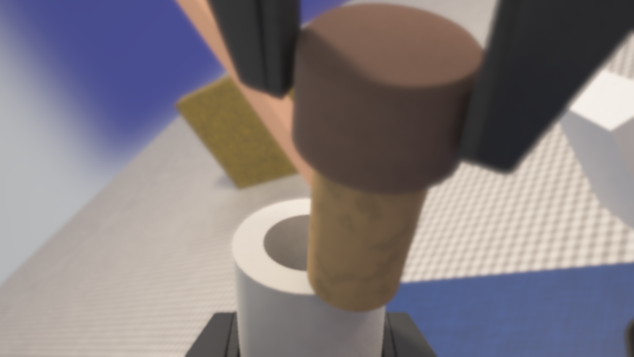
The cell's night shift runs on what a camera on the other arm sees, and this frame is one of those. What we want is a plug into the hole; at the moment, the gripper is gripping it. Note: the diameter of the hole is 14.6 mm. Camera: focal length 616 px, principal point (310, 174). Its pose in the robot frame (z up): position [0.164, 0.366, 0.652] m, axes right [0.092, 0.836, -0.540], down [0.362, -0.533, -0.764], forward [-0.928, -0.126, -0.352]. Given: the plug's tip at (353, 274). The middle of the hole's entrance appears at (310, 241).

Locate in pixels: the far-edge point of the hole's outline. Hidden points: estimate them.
(312, 214)

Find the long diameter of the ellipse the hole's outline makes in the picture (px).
95

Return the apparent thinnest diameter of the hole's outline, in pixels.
57

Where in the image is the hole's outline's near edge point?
(308, 271)

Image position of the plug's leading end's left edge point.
(307, 270)

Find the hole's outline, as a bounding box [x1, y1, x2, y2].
[263, 214, 358, 271]

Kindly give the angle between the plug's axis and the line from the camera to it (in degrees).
42

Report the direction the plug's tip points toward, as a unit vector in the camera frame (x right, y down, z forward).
[-0.07, 0.77, 0.63]

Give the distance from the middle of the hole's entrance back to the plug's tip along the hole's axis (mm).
1.3

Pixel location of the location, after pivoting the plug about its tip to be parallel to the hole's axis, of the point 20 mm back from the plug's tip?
(358, 146)

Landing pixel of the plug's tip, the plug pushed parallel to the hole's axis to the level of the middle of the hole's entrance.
(352, 281)

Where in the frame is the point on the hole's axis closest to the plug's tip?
(310, 234)

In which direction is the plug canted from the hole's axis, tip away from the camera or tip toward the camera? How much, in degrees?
9° away

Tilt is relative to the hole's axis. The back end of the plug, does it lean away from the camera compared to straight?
No

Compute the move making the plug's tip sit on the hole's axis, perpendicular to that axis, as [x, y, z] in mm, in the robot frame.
[-9.9, -3.4, 4.0]

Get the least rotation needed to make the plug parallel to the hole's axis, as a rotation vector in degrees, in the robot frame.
[3, -8, 5]

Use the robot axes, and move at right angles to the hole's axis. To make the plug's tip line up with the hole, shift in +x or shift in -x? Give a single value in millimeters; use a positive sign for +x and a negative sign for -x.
-9.9

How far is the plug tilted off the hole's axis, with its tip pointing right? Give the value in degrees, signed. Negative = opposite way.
-5

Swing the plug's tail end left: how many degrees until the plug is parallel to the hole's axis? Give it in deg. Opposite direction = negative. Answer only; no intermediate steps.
+5

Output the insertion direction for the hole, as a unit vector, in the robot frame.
[-0.16, -0.52, -0.84]

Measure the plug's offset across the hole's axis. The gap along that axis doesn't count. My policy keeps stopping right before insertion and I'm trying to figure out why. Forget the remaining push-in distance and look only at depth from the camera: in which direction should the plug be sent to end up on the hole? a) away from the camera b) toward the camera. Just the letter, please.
a

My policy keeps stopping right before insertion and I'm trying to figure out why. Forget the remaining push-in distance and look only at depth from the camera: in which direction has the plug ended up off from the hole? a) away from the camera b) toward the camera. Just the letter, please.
b
